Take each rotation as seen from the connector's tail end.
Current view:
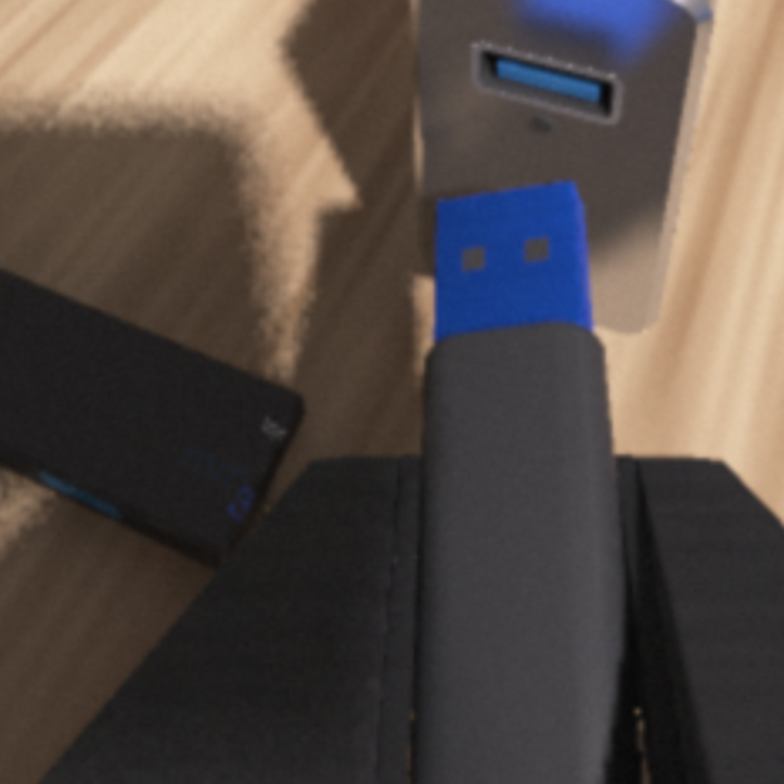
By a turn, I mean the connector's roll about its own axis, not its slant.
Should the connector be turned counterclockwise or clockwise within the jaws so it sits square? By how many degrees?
clockwise, 16°
